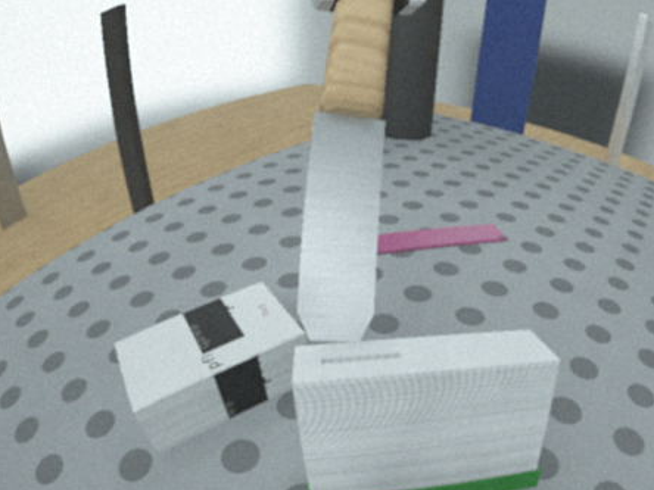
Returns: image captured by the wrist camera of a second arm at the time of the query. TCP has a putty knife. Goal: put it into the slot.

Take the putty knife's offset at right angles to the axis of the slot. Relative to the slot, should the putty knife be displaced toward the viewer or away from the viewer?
Toward the viewer

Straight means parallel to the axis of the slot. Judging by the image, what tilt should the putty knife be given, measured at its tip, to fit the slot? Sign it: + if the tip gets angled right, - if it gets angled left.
5°

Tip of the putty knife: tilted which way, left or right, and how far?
5° to the left

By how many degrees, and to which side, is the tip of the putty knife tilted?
5° to the left

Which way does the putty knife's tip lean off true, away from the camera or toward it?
Toward

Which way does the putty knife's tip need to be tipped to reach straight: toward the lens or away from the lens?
Away from the lens, by 24°.

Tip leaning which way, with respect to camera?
Toward the camera.

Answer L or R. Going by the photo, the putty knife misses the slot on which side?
L

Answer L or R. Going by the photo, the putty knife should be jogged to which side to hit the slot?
R

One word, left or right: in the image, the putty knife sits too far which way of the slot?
left
